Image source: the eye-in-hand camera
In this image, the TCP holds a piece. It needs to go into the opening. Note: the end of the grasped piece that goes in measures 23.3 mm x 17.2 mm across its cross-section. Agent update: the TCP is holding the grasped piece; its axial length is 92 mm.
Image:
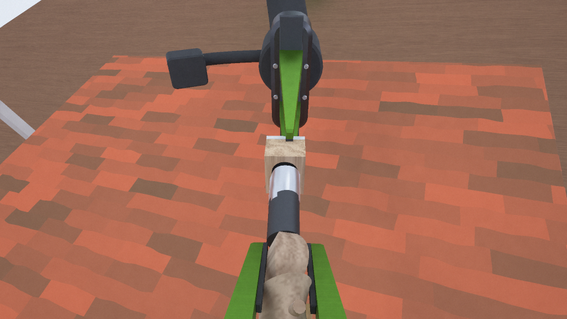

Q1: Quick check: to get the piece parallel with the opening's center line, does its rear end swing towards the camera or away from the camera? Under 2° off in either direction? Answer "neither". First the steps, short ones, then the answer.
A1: Tip at x=284, y=175
50 mm back along its center line: x=282, y=252
If it were straight, that would be at x=282, y=240
The difference has a component of 14.6 px away from the camera
At about 1.21 px/mm, that's 14.6 / 1.21 = 12.1 mm
Its rear end leans asin(12.1 / 50) = 14° that way, so its tip points towards the camera
Answer: Towards
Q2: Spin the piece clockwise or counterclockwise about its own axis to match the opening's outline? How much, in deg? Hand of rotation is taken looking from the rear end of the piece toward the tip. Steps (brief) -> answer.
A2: Across its tip, its midline runs from x=272, y=173 to x=297, y=178
Matched to the opening, that would run from x=271, y=175 to x=297, y=176
So it's rolled about 15° clockwise
Answer: 15° counterclockwise
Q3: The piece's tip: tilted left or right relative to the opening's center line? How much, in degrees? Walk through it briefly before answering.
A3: Tip at x=284, y=175
50 mm back along its center line: x=282, y=252
If it were straight, that would be at x=282, y=240
The difference has a component of 0.6 px right
At about 1.93 px/mm, that's 0.6 / 1.93 = 0.3 mm
Its rear end leans asin(0.3 / 50) = 0° that way
Answer: 0°
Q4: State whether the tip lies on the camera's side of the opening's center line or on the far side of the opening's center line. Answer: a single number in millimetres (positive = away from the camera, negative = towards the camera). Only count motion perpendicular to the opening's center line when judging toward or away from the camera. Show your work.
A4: Tip at x=284, y=175, opening at x=284, y=175
Gap along the axis ≈ 9.8 mm
Pushed straight in, it lands at x=284, y=166
Its miss has a component of 9.6 px towards the camera
Scale that way ≈ 1.17 px/mm
Offset = 9.6 / 1.17 = 8.2 mm
Answer: -8.2
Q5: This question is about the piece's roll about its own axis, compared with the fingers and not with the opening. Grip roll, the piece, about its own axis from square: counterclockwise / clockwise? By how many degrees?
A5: 15° clockwise
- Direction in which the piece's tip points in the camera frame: [0.02, -0.78, 0.63]
